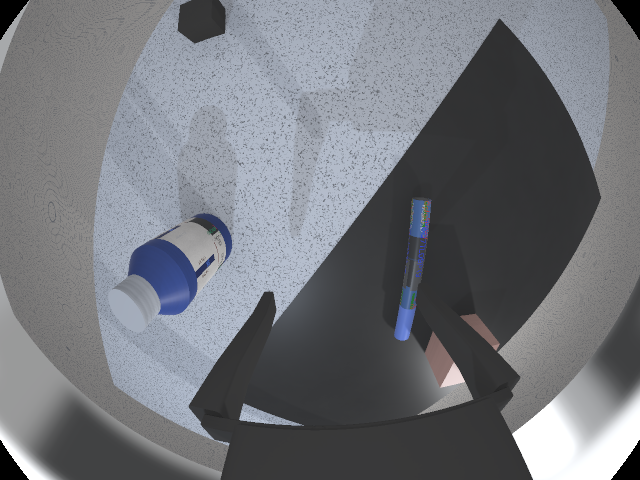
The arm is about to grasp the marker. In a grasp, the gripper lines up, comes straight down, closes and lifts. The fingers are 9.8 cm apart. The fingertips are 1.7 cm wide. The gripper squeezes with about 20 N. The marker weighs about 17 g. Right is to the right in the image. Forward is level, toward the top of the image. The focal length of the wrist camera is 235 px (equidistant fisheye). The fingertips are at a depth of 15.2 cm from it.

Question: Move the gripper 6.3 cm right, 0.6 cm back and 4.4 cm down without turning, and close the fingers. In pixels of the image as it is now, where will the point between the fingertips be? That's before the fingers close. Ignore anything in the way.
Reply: (412, 274)

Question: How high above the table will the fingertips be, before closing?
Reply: 0.8 cm

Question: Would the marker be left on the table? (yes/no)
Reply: no
